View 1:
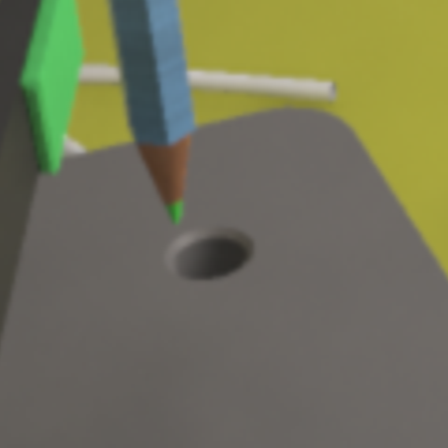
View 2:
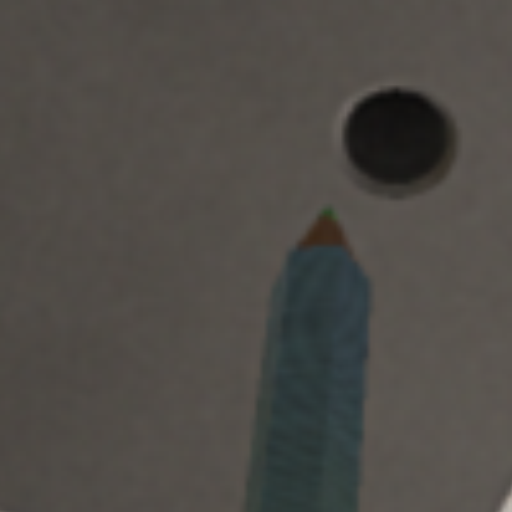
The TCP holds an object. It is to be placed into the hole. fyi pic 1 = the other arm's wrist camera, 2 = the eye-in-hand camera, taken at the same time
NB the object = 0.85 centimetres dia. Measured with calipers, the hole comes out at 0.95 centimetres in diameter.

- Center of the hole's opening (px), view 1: [209, 252]
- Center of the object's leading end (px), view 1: [175, 221]
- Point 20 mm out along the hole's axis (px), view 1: [190, 118]
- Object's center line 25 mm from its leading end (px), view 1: [148, 41]
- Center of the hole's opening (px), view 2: [395, 141]
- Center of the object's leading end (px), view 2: [328, 210]
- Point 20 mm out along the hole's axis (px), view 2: [390, 248]
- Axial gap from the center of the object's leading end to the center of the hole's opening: 9 mm
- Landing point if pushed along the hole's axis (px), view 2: [332, 165]
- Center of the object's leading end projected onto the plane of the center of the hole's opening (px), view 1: [185, 280]
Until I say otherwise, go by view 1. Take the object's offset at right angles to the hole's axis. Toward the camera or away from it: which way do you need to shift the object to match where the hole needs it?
Away
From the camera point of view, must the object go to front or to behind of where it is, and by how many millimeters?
To behind, 5 mm
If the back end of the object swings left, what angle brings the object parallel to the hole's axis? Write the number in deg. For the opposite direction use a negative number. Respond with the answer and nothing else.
0.0
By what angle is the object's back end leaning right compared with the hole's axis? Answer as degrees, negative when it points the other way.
0.0
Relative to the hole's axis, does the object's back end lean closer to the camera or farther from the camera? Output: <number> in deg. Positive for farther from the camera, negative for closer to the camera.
0.0
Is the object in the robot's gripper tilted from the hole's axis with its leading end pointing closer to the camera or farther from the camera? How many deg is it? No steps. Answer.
0.0 degrees
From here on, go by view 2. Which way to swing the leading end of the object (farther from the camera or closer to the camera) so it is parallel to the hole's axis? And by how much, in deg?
0.0 degrees
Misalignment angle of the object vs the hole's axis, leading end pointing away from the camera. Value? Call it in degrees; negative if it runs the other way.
0.0
